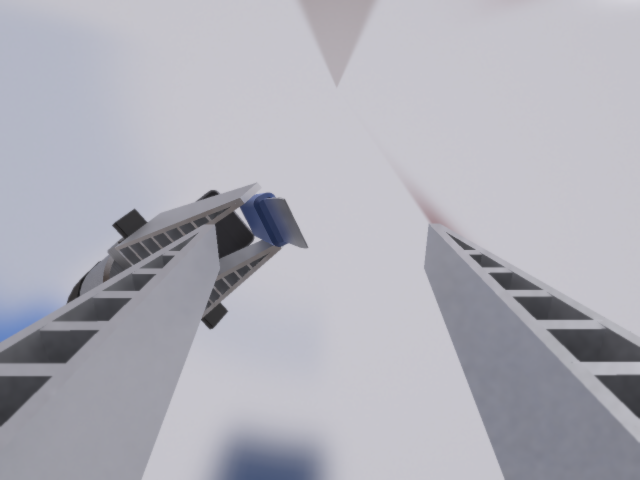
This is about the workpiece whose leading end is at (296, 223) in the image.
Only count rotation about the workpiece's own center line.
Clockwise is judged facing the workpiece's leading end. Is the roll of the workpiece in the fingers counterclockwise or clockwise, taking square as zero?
Clockwise
